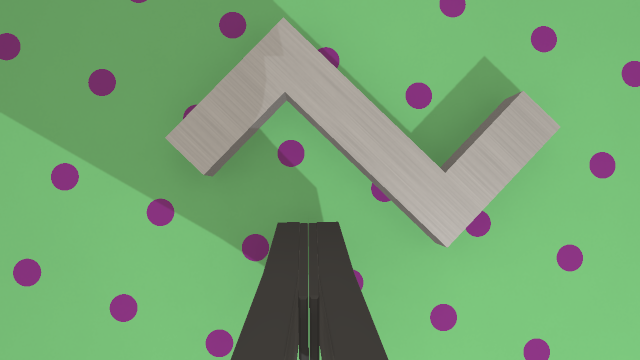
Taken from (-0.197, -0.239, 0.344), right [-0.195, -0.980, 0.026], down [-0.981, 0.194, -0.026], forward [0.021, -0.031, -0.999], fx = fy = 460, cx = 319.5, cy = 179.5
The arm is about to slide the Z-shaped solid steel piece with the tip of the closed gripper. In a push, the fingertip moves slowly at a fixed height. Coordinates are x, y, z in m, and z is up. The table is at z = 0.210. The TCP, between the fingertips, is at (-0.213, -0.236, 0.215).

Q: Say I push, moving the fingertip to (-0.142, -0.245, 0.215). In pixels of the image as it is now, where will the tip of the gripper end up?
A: (291, 0)

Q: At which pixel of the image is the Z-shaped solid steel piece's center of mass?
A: (362, 135)

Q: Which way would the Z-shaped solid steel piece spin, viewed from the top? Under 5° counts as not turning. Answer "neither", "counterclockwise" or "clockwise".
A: clockwise
